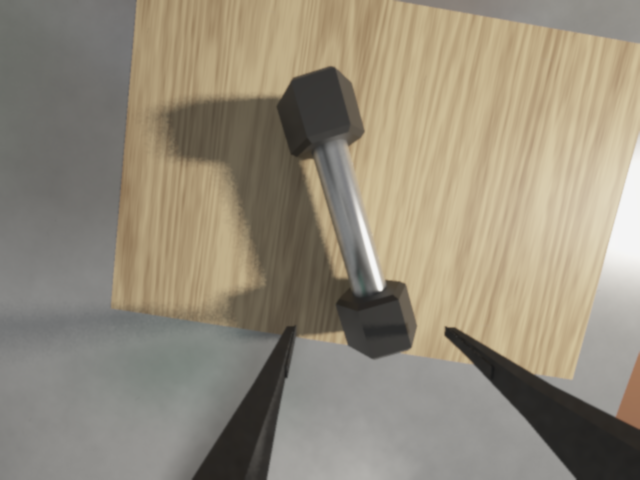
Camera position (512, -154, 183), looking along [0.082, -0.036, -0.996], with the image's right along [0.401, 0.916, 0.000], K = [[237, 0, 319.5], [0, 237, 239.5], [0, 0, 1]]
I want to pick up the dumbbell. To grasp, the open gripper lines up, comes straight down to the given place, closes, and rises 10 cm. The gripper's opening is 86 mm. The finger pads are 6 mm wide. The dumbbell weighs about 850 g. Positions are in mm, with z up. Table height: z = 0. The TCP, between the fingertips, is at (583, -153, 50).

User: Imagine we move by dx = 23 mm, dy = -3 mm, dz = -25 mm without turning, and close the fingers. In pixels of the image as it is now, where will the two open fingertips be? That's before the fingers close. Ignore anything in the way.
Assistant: (310, 343) and (433, 344)

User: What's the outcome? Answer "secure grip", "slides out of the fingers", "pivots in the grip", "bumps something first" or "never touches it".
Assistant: slides out of the fingers
